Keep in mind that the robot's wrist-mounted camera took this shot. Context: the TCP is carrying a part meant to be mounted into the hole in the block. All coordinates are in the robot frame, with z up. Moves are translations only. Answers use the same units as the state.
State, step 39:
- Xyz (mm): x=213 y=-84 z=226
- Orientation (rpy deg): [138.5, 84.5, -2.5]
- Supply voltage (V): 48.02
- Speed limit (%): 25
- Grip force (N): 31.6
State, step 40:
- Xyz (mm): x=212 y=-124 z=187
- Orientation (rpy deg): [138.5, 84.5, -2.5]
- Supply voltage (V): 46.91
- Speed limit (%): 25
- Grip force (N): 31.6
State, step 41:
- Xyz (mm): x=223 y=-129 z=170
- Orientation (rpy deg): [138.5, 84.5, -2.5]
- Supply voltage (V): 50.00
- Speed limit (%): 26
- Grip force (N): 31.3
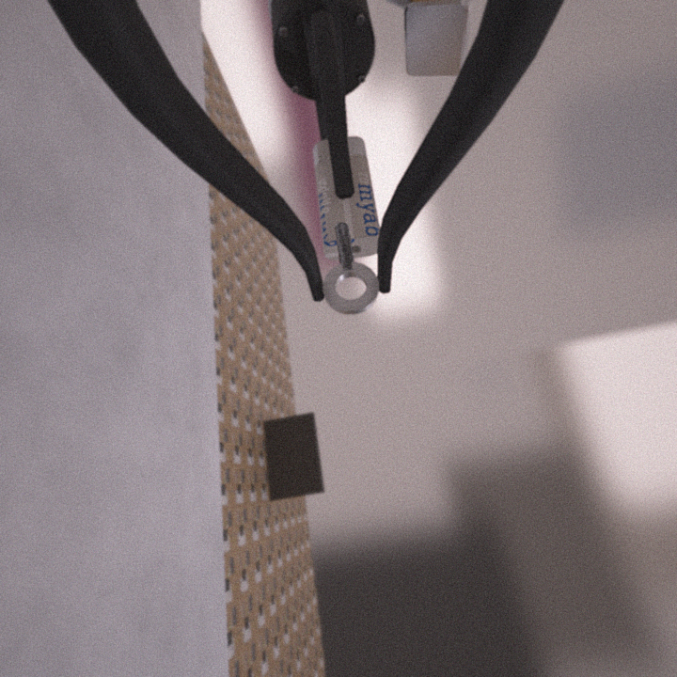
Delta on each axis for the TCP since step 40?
x=11 y=-5 z=-17
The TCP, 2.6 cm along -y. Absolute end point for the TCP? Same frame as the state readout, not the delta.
x=223 y=-155 z=170
